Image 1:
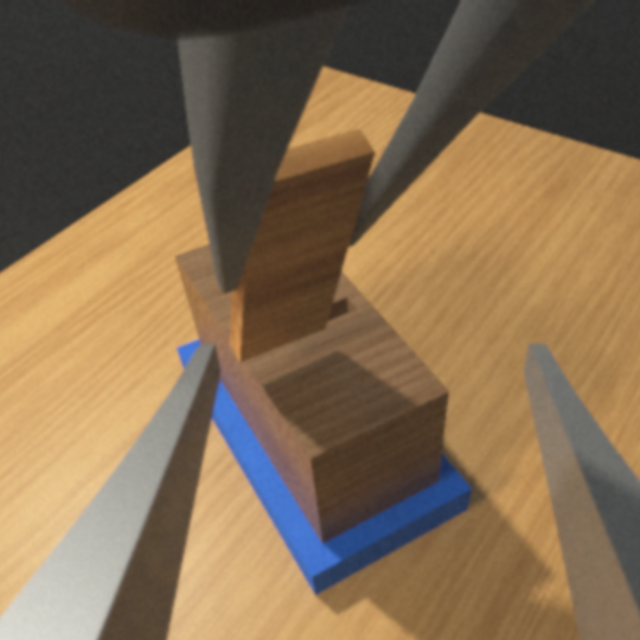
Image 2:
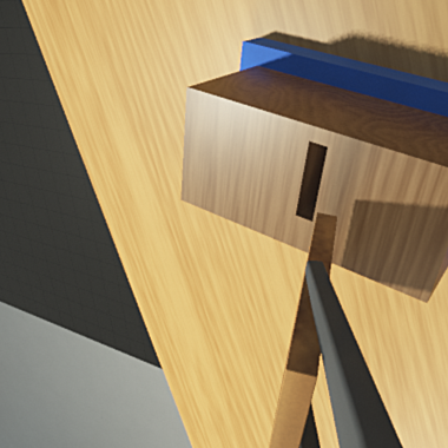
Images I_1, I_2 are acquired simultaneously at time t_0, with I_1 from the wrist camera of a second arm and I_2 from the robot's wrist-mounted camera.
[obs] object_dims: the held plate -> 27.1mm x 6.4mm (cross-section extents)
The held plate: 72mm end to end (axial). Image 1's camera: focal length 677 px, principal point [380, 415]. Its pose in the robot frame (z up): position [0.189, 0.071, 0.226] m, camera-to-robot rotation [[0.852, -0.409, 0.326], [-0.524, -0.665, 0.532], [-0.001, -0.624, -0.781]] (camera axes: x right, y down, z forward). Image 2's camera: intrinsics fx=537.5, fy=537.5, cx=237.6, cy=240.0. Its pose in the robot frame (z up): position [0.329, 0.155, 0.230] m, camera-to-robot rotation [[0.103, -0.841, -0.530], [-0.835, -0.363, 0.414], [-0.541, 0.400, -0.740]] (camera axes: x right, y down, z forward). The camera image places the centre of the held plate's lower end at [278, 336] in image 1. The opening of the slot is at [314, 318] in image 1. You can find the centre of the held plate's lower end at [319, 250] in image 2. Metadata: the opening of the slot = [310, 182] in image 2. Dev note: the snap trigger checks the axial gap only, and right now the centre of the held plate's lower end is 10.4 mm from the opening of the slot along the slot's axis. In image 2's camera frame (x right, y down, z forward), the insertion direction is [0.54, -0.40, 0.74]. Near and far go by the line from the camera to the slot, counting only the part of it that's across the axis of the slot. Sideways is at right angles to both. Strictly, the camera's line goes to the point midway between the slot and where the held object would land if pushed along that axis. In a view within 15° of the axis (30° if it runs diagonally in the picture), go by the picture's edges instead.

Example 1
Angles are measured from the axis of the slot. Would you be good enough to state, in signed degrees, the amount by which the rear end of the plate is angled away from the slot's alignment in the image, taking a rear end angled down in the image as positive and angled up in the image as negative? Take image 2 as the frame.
+16°

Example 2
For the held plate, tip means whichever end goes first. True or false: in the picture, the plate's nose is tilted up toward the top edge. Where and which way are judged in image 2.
True

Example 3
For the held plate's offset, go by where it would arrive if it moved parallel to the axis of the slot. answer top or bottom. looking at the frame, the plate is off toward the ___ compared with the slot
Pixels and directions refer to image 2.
bottom

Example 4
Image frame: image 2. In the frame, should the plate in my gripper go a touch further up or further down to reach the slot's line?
up

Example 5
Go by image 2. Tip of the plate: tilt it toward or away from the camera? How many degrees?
Toward, 13°

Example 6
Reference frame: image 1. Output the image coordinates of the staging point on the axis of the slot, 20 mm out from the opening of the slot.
[309, 268]

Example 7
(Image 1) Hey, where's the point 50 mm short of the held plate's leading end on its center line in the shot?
[295, 229]

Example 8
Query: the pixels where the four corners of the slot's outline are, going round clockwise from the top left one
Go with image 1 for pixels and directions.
[270, 328], [347, 297], [357, 309], [280, 341]

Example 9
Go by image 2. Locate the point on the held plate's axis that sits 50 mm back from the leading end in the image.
[302, 351]

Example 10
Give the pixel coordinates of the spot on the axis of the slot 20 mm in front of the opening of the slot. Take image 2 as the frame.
[281, 203]

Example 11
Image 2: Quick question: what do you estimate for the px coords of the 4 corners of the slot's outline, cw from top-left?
[309, 140], [328, 146], [312, 221], [295, 215]

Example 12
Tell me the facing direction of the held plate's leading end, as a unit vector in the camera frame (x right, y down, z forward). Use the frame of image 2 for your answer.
[0.21, -0.47, 0.85]

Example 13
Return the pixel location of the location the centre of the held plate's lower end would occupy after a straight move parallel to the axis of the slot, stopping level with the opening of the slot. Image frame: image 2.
[332, 238]

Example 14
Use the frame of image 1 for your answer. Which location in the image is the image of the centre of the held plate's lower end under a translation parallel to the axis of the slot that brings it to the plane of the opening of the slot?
[282, 361]
